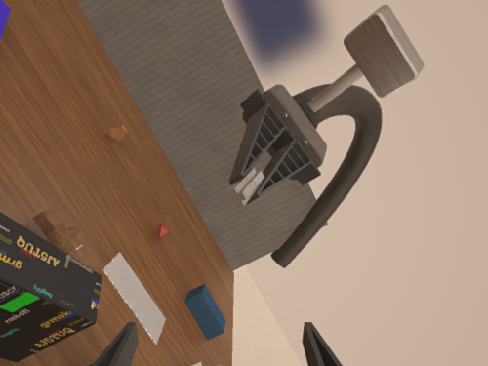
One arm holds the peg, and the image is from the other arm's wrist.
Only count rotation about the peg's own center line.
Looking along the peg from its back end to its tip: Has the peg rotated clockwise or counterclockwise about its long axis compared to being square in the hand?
Counterclockwise
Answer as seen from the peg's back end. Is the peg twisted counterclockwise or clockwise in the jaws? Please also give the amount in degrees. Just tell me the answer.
Counterclockwise, 13°
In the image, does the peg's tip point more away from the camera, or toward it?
Toward
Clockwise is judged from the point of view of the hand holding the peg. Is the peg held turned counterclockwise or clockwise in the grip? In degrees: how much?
Counterclockwise, 13°
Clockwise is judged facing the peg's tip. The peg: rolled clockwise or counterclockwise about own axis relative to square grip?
Clockwise
